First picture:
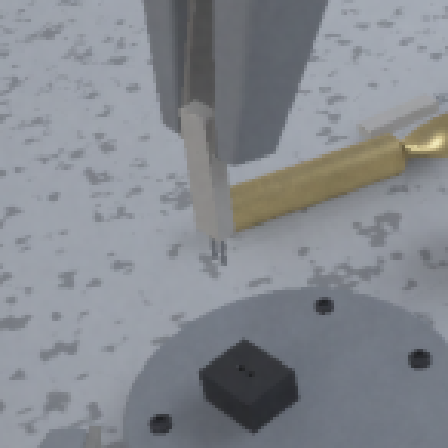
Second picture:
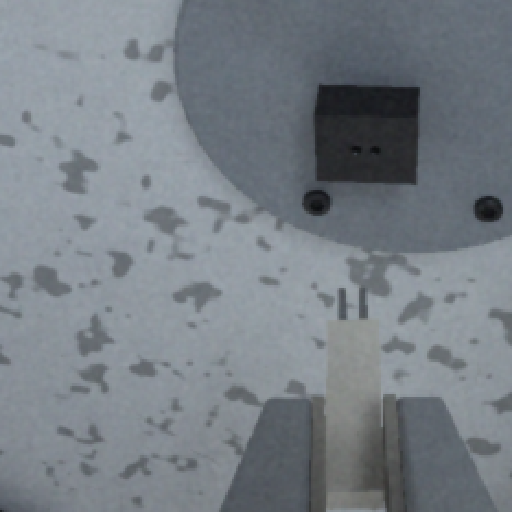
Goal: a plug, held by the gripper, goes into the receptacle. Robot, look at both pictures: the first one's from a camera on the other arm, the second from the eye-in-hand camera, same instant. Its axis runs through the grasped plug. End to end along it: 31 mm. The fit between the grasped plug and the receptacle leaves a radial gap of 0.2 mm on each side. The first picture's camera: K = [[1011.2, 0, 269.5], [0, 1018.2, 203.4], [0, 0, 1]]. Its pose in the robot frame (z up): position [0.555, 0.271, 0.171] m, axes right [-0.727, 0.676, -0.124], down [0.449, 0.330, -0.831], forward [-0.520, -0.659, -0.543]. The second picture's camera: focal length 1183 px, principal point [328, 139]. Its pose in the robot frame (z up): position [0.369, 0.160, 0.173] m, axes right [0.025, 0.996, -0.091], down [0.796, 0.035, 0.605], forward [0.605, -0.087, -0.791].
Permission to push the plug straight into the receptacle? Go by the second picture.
No. Tilt the plug's back end 4.9 deg to the left, pivoting on its tip. Move the plug 1.3 mm nearer to the camera. Then slide it straight in.
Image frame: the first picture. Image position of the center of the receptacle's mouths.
[246, 370]
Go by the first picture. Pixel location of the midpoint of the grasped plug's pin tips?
[219, 260]
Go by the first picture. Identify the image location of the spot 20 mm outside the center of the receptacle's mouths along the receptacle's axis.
[230, 287]
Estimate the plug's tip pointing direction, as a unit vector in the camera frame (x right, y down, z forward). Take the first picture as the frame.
[0.07, 0.80, 0.60]
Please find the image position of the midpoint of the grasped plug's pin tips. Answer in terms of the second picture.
[352, 289]
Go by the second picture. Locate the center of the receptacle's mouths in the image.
[366, 150]
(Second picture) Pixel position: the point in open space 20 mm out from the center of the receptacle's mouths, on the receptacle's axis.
[355, 245]
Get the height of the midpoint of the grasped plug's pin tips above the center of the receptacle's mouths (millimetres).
26.7 mm
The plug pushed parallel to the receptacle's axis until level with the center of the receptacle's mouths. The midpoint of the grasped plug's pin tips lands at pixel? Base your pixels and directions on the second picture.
[366, 157]
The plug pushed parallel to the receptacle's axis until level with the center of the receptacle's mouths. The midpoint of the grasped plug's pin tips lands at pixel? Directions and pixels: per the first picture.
[240, 374]
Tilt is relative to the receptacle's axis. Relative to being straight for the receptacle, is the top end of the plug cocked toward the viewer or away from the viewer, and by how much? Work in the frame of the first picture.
Toward the viewer, 4.2°
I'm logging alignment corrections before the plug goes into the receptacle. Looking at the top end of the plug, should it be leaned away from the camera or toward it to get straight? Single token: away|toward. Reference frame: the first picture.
away
